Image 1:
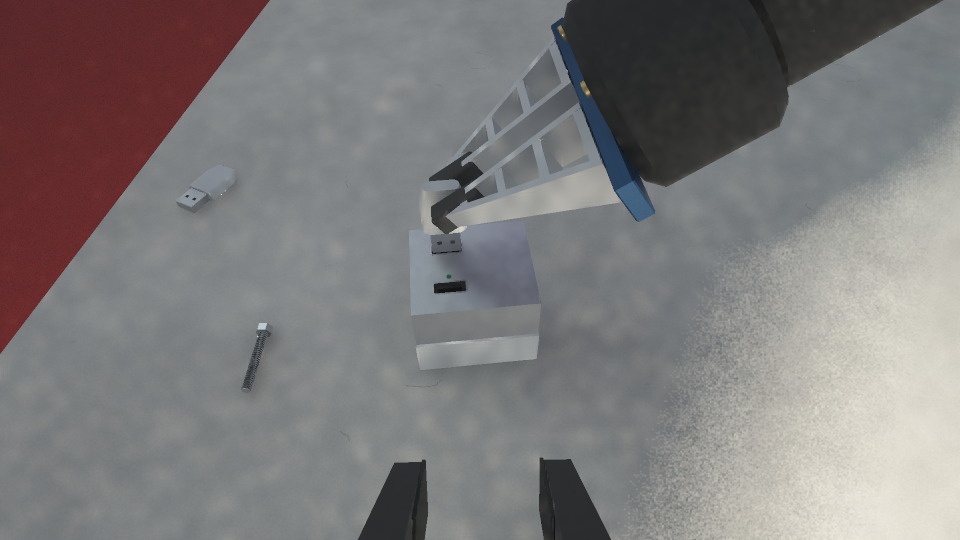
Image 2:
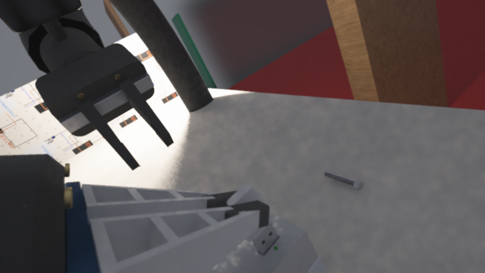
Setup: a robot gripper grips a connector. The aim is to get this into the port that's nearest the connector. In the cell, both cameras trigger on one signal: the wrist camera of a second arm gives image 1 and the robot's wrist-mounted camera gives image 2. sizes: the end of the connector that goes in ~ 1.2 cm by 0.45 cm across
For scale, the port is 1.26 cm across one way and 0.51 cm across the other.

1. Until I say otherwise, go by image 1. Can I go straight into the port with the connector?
Yes. It's lined up and straight, so guide it straight in.
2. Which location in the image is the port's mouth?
[446, 248]
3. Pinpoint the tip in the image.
[446, 248]
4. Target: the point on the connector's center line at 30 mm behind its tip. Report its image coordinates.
[441, 193]
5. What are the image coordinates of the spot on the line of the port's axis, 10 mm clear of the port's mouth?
[445, 231]
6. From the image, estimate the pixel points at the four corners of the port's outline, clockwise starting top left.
[431, 245], [461, 242], [462, 251], [431, 254]
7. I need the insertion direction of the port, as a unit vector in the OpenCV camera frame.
[0.02, 0.65, 0.76]
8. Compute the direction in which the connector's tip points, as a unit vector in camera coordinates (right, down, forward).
[0.02, 0.65, 0.76]
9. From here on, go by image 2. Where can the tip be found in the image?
[268, 243]
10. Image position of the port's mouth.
[268, 243]
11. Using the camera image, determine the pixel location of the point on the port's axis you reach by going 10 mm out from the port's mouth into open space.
[260, 230]
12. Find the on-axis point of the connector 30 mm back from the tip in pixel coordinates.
[243, 200]
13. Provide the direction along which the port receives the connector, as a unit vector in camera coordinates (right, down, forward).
[0.42, 0.82, 0.39]
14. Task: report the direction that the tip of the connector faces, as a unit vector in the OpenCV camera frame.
[0.42, 0.82, 0.39]
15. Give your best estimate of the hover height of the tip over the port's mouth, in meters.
0.0002 m
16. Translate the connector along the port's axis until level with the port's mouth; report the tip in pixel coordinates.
[268, 243]
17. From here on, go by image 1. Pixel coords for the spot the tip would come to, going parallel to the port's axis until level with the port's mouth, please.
[446, 248]
